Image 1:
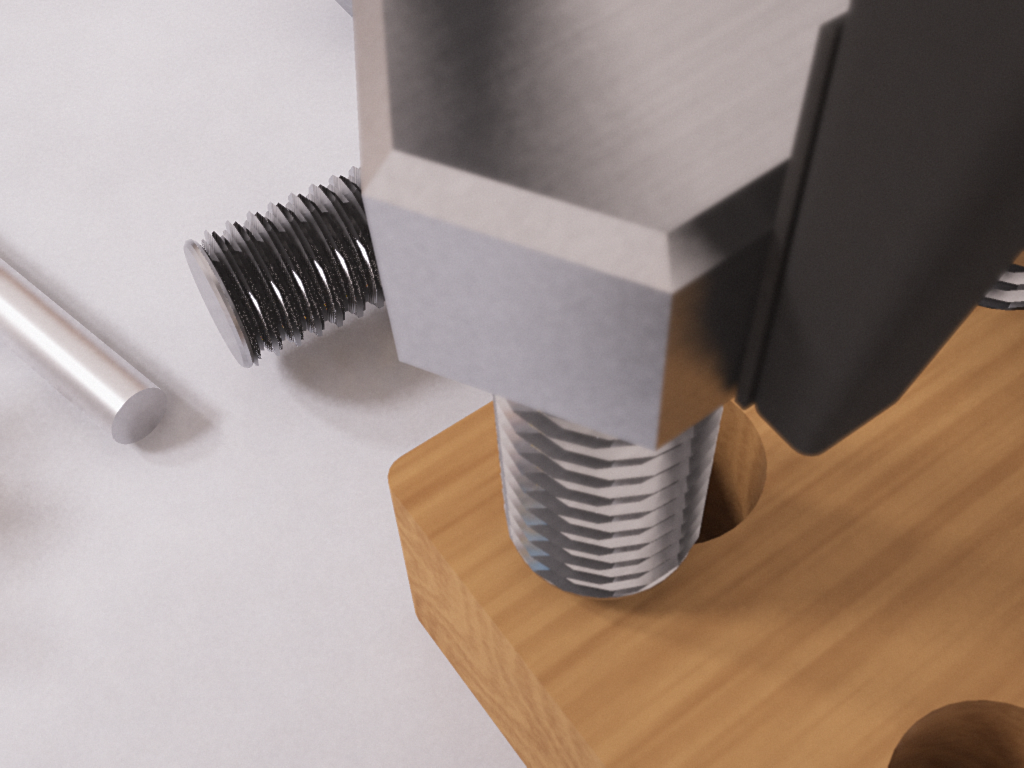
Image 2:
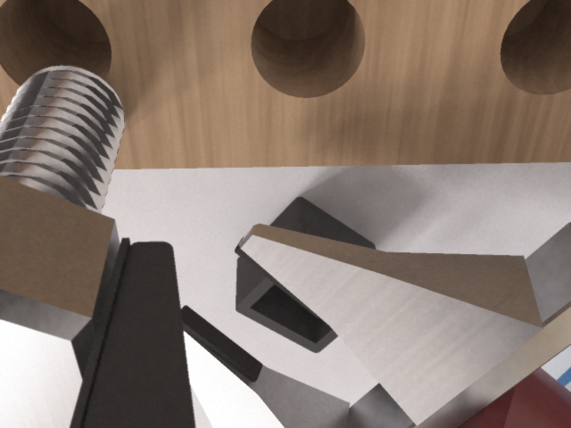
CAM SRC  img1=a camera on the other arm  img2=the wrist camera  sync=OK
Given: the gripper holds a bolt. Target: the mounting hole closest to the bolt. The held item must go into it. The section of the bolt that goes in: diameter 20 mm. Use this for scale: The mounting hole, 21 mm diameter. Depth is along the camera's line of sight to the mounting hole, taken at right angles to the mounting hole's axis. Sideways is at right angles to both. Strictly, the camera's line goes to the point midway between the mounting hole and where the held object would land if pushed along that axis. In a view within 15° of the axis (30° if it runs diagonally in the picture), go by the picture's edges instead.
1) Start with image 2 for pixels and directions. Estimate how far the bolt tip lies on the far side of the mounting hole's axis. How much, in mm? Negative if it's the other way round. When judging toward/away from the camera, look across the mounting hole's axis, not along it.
+7.4
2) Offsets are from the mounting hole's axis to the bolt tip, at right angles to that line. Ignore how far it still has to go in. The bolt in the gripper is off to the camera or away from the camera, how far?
Away from the camera, 7.4 mm.
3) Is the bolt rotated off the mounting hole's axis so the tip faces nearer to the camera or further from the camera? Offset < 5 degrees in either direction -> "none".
none
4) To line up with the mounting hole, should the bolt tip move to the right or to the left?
left
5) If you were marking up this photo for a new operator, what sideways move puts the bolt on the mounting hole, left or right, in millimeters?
Left, 8.5 mm
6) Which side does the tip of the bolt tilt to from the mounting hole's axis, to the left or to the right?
left
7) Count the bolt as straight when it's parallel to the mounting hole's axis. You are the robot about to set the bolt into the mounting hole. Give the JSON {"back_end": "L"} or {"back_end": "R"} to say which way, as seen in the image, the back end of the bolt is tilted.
{"back_end": "R"}
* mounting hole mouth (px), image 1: [667, 458]
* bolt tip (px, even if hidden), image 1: [602, 513]
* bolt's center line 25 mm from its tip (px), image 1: [607, 379]
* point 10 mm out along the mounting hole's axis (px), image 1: [675, 406]
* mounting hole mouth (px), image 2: [52, 47]
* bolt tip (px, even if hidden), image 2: [73, 111]
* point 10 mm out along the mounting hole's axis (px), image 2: [37, 69]
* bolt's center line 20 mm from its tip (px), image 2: [48, 171]
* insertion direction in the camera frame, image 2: [-0.04, -0.58, 0.81]
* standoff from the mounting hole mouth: 3.3 mm
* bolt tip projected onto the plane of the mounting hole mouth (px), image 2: [77, 103]
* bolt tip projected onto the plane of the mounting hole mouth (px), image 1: [601, 528]
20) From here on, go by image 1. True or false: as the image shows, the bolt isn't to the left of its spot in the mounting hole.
False
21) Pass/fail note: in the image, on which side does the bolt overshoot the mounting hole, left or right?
Left
